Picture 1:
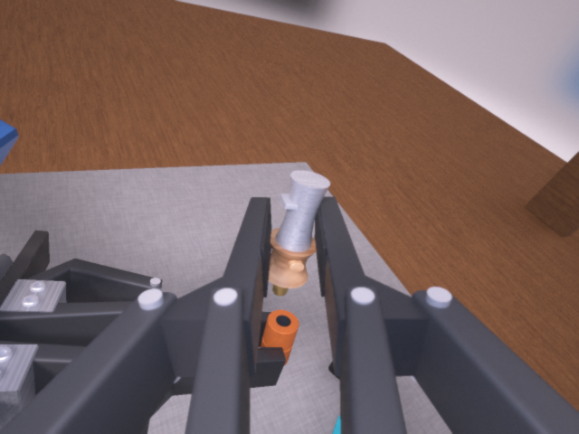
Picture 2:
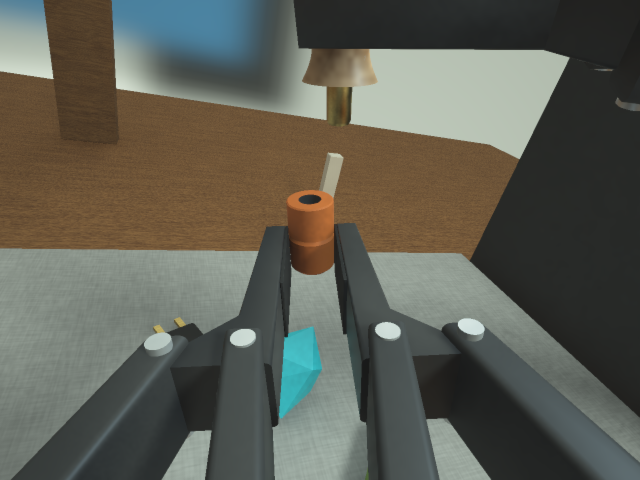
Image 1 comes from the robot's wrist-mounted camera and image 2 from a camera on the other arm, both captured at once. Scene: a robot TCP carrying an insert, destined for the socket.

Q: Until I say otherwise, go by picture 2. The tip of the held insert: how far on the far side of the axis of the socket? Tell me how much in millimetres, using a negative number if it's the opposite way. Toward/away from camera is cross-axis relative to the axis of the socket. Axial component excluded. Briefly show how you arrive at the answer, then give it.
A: Picture 2: leading end at (338, 123), socket at (309, 199)
Picture 1: leading end at (279, 291), socket at (283, 320)
Let g be the gap along the axis, d the offset away from picture 2's camera, and s the offset to the right in picture 2
s ≈ 8.2 mm
In picture 2 it looks 18.2 mm out along the axis: 0.91 g + 0.42 d - 0.02 s = 18.2
In picture 1 it looks -4.5 mm across the axis (right is positive): 0.92 d + 0.4 s = -4.5
Solving: g = 24.1 mm, d = -8.5 mm
Final answer: -8.5
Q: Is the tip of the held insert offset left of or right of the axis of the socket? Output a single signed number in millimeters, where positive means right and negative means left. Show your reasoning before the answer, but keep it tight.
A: Leading end at (338, 123), socket at (309, 199)
Gap along the axis ≈ 24.2 mm
Pushed straight in, it lands at (338, 211)
Its miss has a component of 28.2 px right
Scale that way ≈ 3.45 px/mm
Offset = 28.2 / 3.45 = 8.2 mm
Final answer: 8.2
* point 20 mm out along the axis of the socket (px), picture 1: (293, 286)
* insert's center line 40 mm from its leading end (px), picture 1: (304, 199)
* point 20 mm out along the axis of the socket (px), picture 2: (307, 132)
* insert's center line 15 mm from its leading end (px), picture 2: (340, 55)
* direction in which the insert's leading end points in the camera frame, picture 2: [0.00, 0.85, 0.53]
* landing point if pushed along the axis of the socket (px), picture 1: (267, 335)
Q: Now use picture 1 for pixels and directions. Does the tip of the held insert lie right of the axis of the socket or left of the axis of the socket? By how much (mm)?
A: left, 4.7 mm
